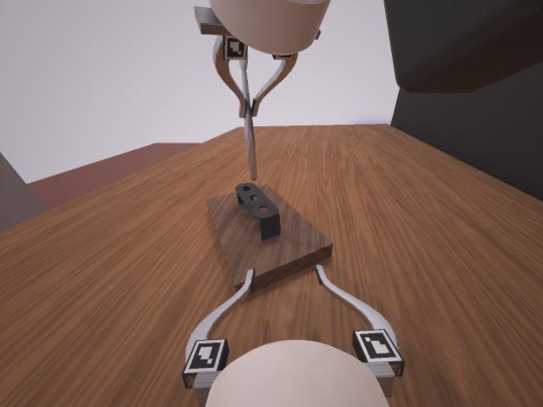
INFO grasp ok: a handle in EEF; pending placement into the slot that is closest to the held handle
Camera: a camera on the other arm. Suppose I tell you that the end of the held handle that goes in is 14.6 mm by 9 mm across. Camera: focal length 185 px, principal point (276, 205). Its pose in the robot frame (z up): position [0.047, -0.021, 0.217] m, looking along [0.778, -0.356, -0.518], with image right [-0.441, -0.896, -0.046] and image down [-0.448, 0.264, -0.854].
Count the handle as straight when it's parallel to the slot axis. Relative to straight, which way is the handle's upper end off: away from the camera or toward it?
Its upper end is off toward the camera.

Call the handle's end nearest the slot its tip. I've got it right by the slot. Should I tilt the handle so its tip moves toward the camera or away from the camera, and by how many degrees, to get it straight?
Tip toward the camera, 4.5°

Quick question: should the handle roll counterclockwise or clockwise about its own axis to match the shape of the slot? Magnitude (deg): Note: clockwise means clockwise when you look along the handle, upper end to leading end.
Hard to tell from this view: somewhere between 22.0 degrees clockwise and 21.0 degrees counterclockwise. A closer look or another angle would help.

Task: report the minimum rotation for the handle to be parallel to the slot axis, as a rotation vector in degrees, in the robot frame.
[0, 5, 0]

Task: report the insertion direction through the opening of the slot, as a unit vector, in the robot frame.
[0.00, 0.00, -1.00]

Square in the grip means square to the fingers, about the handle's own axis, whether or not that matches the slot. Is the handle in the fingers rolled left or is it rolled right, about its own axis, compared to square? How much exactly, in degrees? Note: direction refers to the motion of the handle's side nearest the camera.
Unclear from this view: probably between 15.0 degrees left and 28.0 degrees right. A closer look or another angle would help.

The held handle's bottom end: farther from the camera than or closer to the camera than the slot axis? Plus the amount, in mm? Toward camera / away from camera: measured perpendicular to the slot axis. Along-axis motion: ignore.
Unclear from this view: probably between 14 mm closer and 1 mm closer. I'd look again from closer, or from another side.

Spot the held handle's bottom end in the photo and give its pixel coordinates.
(253, 179)

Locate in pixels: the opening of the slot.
(254, 197)

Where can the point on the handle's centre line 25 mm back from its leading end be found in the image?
(252, 161)

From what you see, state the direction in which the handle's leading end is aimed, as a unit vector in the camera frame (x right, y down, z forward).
[0.01, 0.81, 0.58]

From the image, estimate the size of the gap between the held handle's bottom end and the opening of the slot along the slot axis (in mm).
32

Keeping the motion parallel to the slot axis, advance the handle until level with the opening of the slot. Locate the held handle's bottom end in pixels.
(256, 200)

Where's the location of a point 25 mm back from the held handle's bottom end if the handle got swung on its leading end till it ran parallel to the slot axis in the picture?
(251, 160)
